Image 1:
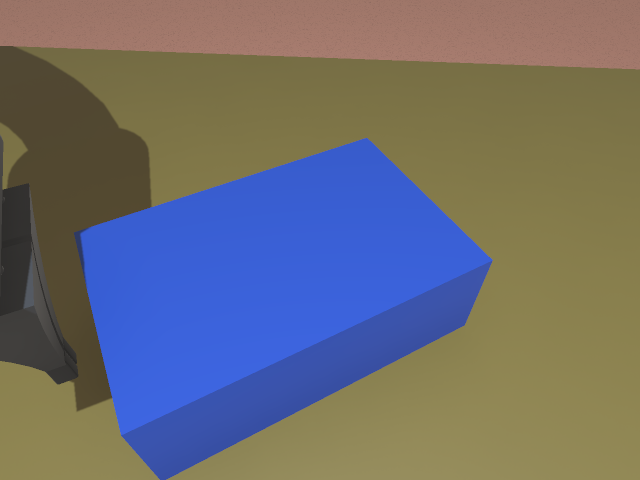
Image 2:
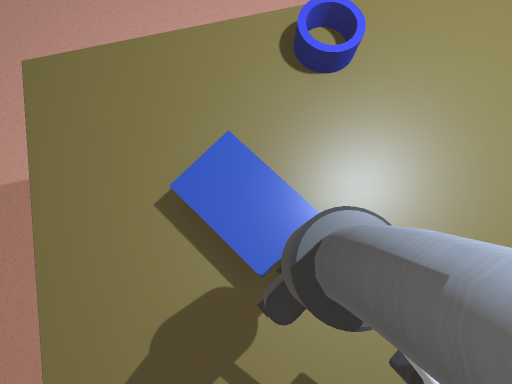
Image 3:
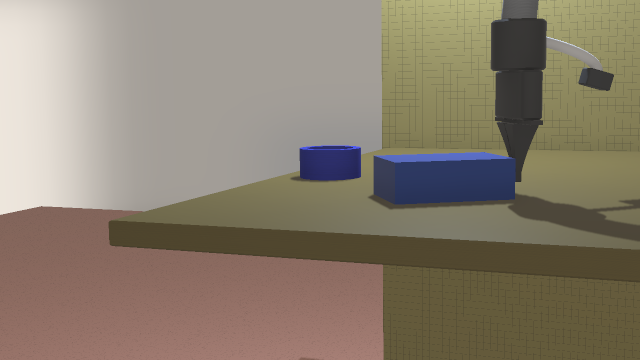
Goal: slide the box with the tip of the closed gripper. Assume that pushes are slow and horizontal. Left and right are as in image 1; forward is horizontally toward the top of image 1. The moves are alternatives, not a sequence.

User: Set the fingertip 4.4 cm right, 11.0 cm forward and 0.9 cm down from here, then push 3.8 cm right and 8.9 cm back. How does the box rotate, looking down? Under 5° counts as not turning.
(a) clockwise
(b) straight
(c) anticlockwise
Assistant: c

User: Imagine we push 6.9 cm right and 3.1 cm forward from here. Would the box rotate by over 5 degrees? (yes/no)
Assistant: no

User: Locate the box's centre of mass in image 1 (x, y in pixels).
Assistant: (281, 281)
